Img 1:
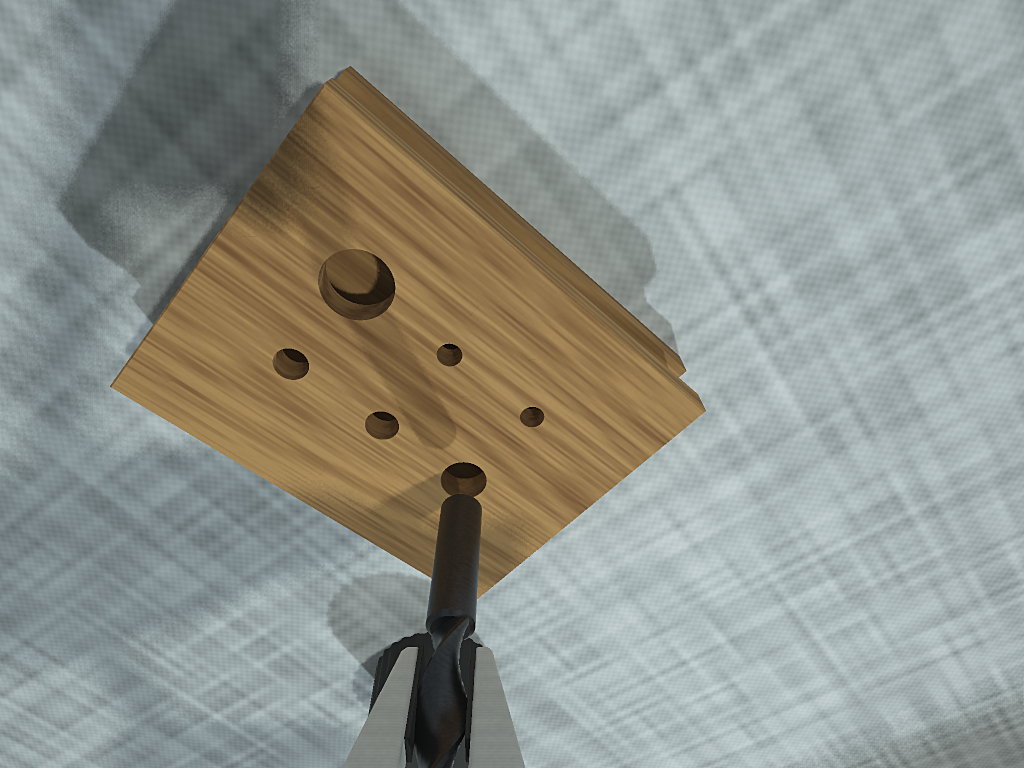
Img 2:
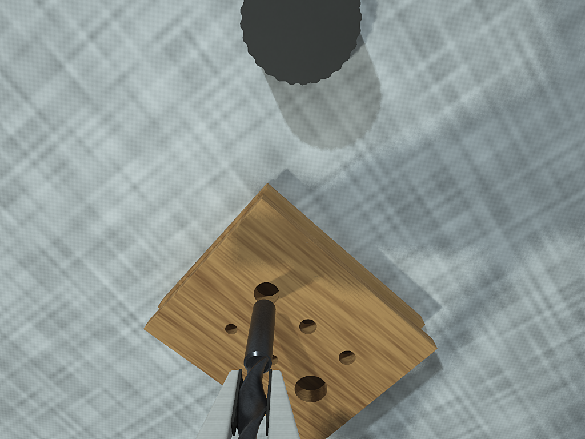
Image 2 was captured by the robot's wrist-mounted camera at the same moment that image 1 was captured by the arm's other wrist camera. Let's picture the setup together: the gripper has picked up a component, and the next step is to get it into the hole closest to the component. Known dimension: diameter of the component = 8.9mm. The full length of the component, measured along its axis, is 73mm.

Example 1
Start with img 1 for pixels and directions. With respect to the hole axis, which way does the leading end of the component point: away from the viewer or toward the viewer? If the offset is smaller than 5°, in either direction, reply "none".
none
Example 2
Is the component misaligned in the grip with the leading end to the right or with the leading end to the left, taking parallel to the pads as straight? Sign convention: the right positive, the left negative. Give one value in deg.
0
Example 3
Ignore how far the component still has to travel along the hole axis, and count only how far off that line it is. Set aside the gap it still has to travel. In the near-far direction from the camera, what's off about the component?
It's too near the camera.
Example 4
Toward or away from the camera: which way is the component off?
Toward the camera
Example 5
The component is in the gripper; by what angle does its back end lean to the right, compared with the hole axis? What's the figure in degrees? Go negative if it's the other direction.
-1
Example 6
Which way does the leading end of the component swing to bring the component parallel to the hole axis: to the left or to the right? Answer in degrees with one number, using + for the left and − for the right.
+1
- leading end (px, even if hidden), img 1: [461, 507]
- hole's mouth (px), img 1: [463, 480]
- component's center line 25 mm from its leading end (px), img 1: [453, 595]
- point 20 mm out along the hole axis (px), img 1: [460, 541]
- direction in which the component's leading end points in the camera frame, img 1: [0.00, -0.50, 0.86]
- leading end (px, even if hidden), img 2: [264, 308]
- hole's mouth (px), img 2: [266, 293]
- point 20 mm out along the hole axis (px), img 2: [261, 321]
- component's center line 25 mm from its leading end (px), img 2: [259, 348]
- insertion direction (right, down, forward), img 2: [0.02, -0.32, 0.95]
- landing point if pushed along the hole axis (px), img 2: [266, 295]
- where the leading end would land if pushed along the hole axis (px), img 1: [463, 478]
